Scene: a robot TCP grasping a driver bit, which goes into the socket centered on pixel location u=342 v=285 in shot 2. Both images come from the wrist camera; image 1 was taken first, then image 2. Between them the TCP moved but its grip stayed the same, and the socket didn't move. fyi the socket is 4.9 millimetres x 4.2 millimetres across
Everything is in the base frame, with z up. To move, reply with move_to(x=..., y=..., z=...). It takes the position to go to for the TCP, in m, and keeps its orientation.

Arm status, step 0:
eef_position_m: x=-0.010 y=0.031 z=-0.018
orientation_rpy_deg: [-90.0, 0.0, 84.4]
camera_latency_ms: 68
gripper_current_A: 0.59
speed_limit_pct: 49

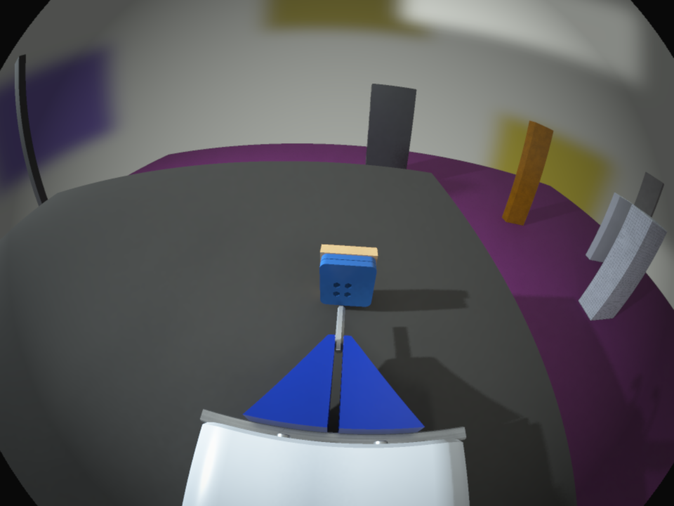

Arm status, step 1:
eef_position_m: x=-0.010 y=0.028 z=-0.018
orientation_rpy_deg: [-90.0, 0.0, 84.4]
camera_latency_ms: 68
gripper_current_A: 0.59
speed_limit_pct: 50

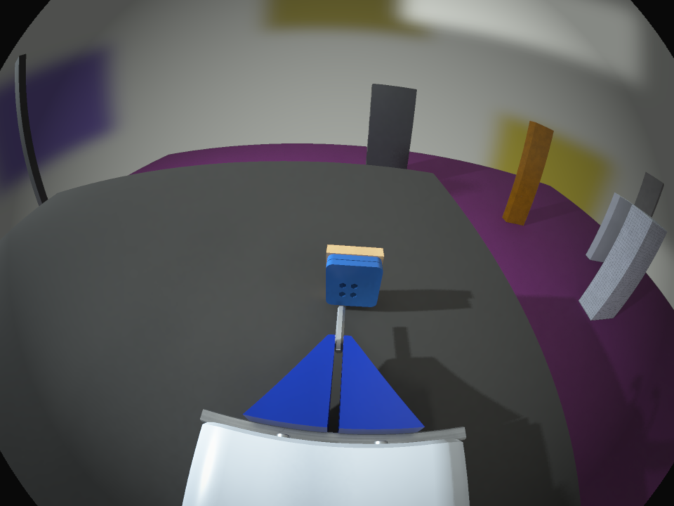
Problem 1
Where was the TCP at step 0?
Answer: x=-0.010 y=0.031 z=-0.018

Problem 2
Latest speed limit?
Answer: 50%
